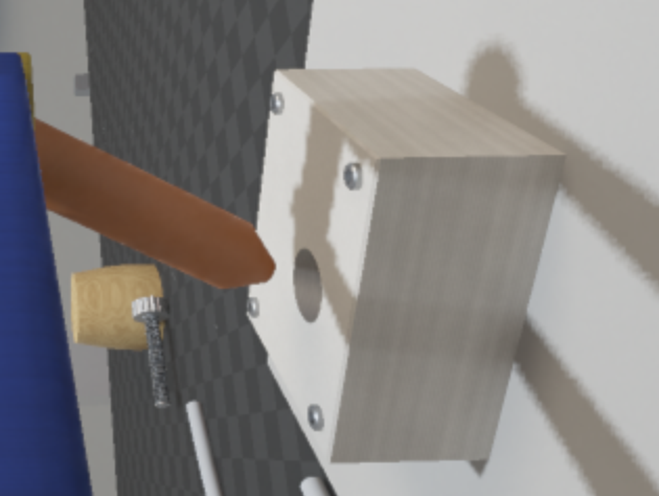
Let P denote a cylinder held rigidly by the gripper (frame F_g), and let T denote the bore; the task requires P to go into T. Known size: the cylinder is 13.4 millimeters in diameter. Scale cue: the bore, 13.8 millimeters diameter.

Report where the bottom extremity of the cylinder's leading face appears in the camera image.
(263, 283)
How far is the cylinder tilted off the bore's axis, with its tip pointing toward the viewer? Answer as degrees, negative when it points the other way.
-20
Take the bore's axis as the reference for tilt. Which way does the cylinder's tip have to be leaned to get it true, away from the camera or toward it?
Toward
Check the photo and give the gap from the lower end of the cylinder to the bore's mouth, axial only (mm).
7 mm
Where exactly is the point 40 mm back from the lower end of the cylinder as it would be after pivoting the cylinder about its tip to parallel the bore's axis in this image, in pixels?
(53, 275)
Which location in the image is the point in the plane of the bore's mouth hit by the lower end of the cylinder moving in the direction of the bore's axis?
(305, 270)
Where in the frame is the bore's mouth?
(306, 285)
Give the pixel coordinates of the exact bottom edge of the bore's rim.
(310, 323)
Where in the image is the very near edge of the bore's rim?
(321, 285)
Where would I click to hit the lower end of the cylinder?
(266, 270)
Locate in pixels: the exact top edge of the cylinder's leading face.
(269, 258)
